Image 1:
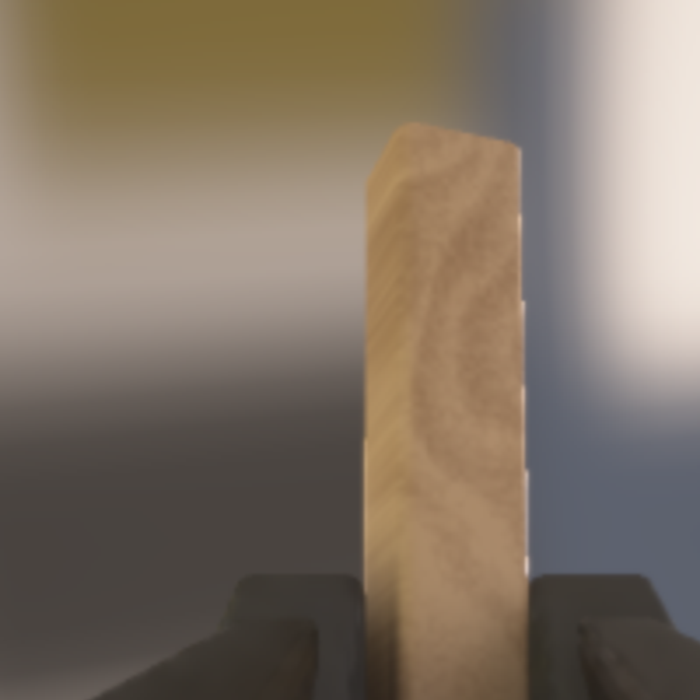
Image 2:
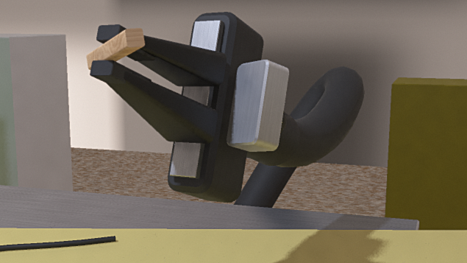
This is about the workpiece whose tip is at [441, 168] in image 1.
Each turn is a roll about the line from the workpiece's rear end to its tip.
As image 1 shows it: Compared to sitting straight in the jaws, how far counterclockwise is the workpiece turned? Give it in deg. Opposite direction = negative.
-20
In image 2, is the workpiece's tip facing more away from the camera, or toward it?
toward
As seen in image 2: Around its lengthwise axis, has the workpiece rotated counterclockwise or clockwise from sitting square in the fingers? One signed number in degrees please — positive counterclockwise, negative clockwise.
20
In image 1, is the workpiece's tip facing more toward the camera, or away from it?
away
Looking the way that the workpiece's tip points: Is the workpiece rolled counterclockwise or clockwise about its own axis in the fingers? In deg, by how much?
clockwise, 20 degrees
